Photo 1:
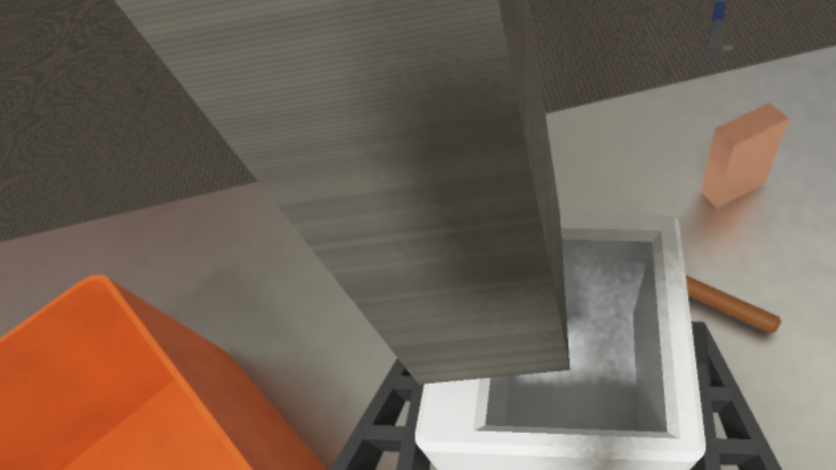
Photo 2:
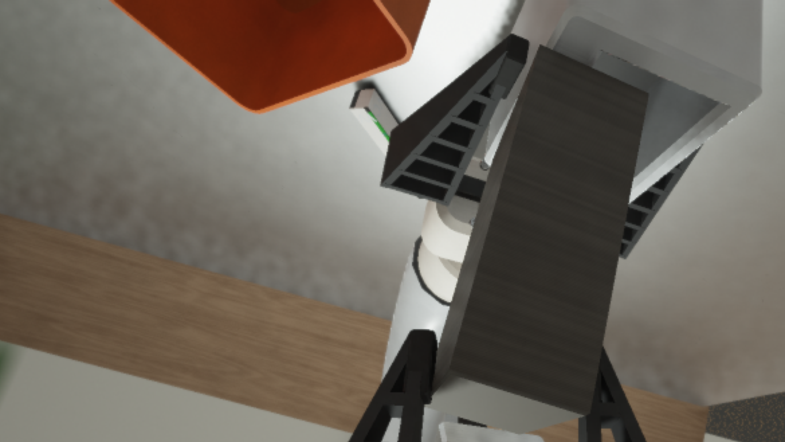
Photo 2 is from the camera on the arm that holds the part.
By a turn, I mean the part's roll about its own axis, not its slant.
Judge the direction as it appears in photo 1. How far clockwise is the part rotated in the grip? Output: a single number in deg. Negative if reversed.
+16
